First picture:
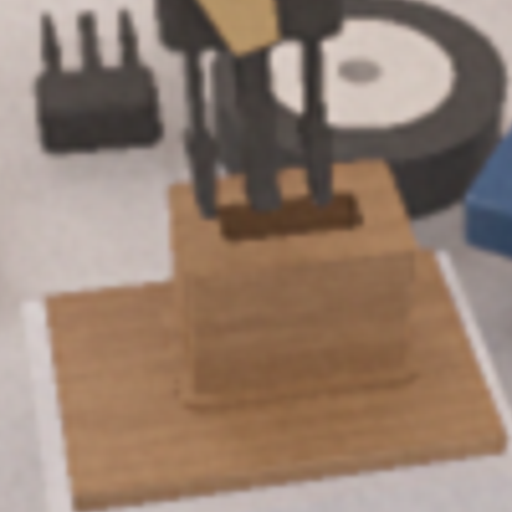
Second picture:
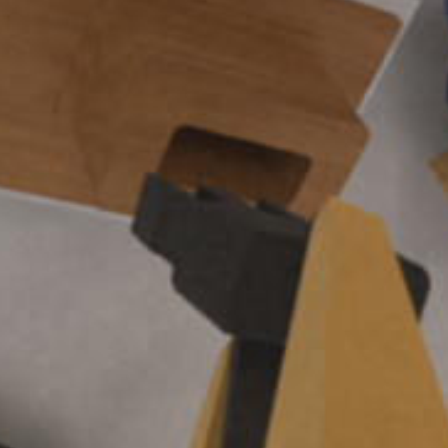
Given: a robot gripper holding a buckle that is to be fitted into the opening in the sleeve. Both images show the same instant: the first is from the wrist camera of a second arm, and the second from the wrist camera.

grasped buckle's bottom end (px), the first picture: [262, 204]
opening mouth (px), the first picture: [289, 216]
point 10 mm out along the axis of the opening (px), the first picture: [290, 157]
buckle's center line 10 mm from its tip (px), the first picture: [257, 130]
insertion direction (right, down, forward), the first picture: [-0.02, 0.64, 0.77]
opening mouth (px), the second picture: [235, 168]
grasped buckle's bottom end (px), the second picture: [201, 215]
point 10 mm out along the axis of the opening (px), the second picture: [257, 211]
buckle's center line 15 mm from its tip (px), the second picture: [249, 247]
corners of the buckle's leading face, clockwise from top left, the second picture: [146, 171], [271, 200], [254, 257], [129, 232]
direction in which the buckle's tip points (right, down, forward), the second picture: [-0.49, -0.29, 0.82]
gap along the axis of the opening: 6 mm
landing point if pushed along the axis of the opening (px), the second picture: [190, 188]
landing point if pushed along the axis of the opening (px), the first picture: [262, 240]

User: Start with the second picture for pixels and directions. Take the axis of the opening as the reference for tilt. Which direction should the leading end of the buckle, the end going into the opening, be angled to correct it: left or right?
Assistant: right

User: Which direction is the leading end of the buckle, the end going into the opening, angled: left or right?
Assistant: left

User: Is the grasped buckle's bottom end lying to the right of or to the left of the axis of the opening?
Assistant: left

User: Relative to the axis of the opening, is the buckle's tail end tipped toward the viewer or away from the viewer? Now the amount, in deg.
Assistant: toward, 15°

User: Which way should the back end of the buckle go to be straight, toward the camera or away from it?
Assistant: Away from the camera, by 15°.

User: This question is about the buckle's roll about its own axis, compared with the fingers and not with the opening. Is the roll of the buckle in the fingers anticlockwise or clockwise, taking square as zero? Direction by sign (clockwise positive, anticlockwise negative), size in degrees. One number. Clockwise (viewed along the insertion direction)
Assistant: 3

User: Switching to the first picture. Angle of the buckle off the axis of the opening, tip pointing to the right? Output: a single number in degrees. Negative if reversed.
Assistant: 4
